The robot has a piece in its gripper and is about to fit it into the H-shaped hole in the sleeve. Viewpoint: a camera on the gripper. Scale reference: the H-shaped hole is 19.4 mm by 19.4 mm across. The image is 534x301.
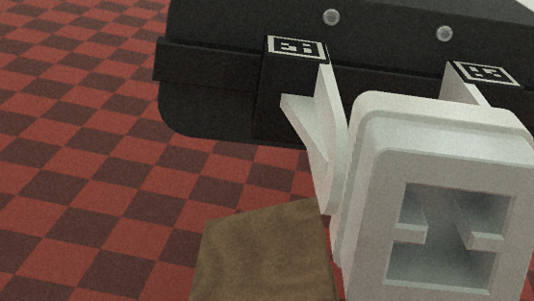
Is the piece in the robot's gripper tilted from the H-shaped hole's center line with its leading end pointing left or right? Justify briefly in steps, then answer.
Leading end at (273, 254)
10 mm back along its center line: (273, 290)
If it were straight, that would be at (272, 295)
The difference has a component of 2.0 px right
At about 7.03 px/mm, that's 2.0 / 7.03 = 0.3 mm
Its tail end leans asin(0.3 / 10) = 2° that way, so its leading end points left
Answer: Left

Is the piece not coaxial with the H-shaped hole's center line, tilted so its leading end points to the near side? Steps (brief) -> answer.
If it were straight, the piece would be seen about 34° from end-on
It's seen about 29° from end-on
Its tail end leans 34 - 29 = 5° to the near side, so its leading end points to the far side
Answer: No

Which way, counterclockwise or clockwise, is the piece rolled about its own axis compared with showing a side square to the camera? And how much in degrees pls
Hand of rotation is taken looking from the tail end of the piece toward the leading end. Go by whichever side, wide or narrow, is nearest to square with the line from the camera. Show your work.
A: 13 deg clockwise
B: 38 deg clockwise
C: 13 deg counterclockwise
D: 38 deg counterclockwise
Across its leading end, its midline runs from (226, 265) to (320, 244)
Square to the camera, that would run from (225, 256) to (321, 253)
So it's rolled about 13° counterclockwise
Answer: C

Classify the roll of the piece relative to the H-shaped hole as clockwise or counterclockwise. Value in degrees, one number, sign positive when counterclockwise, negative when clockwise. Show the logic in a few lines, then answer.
Across its leading end, its midline runs from (226, 265) to (320, 244)
Matched to the H-shaped hole, that would run from (225, 249) to (320, 260)
So it's rolled about 21° counterclockwise
Answer: 21

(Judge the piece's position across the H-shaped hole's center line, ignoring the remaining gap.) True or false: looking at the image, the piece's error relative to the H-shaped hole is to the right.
False

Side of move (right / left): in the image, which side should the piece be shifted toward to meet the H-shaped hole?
Right

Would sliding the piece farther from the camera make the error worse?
No

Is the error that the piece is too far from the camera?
No
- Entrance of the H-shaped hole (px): (448, 240)
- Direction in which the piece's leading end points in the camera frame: [-0.10, -0.18, 0.98]

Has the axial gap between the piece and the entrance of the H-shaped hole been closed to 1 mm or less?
No
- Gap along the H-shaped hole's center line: 11.5 mm
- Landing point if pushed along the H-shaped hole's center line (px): (274, 216)
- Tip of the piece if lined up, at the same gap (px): (464, 279)
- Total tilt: 5 deg
